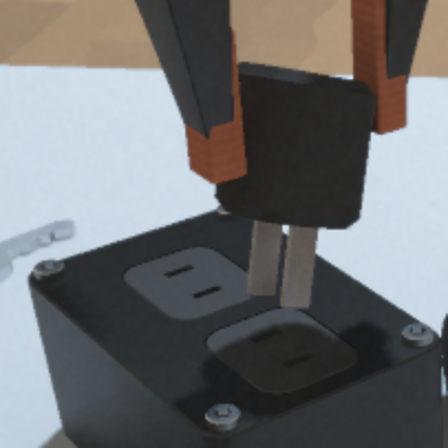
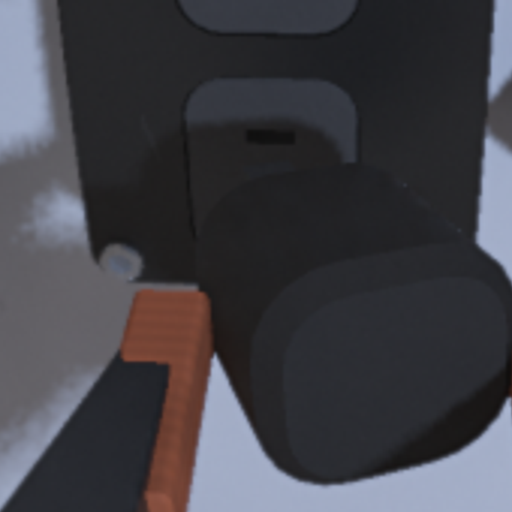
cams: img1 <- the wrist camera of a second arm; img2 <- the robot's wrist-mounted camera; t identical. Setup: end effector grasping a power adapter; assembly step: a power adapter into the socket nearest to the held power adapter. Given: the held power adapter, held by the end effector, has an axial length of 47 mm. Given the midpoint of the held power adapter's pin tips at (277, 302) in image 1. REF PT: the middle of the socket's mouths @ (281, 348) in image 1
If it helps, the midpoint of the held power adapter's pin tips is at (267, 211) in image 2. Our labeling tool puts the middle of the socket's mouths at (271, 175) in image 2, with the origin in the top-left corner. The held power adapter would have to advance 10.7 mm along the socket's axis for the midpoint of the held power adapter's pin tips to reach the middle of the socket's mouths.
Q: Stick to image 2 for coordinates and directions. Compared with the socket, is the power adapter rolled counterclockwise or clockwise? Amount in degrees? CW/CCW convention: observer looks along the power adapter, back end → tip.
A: 1° counterclockwise
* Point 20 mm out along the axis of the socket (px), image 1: (273, 265)
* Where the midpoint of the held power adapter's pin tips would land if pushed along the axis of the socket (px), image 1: (281, 345)
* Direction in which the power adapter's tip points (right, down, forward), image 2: [-0.35, -0.21, 0.91]
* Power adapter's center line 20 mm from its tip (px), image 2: (312, 270)
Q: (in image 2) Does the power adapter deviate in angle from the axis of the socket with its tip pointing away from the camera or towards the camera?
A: Away
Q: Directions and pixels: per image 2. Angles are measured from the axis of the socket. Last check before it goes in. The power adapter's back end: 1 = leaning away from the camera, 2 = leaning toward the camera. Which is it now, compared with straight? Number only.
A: 2
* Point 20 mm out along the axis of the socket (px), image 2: (257, 256)
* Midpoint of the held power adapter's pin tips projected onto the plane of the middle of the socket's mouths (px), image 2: (275, 170)
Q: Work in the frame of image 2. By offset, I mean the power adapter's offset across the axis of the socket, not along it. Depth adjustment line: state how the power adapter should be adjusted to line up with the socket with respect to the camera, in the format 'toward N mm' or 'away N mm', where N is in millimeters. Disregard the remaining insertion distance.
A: away 0.9 mm
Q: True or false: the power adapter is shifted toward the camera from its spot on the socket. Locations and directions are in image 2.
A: True
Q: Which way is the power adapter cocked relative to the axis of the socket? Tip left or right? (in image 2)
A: Left
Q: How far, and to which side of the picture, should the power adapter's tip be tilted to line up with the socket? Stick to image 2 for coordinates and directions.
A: 19° to the right
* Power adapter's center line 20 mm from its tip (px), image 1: (288, 207)
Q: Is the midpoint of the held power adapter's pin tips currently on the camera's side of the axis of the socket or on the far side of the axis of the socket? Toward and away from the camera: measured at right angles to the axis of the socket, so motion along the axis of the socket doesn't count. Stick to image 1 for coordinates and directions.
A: Far side
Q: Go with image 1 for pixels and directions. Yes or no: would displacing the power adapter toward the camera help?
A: Yes
